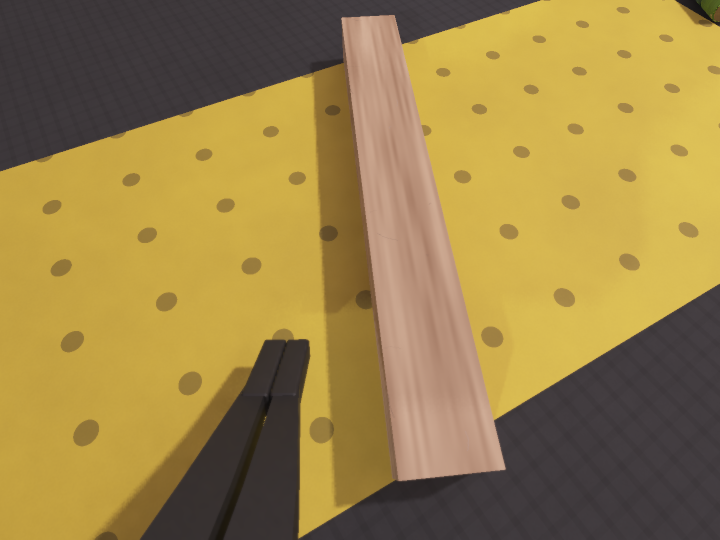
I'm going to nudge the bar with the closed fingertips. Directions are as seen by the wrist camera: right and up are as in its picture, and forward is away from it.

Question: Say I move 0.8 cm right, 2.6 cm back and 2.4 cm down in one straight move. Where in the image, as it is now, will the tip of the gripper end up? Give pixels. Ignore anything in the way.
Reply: (297, 450)

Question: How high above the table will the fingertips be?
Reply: 2.6 cm

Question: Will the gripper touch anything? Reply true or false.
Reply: false

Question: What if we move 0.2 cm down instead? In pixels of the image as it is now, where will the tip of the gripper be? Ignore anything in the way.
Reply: (287, 353)

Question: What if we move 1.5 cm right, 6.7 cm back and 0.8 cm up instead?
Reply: (299, 383)

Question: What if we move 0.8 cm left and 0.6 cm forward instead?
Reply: (268, 345)
